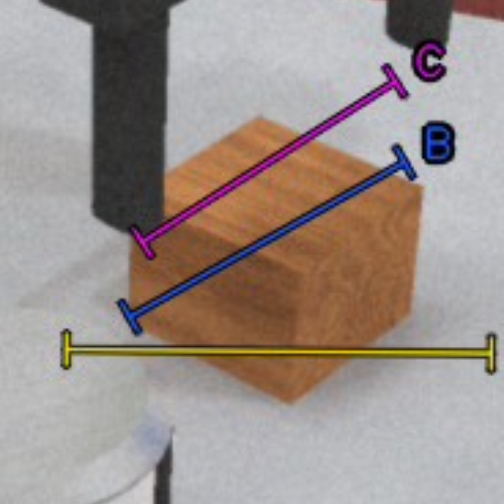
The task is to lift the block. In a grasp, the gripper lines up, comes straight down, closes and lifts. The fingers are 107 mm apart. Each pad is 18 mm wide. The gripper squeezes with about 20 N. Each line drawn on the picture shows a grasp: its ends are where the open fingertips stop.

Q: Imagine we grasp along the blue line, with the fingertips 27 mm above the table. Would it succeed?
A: Yes
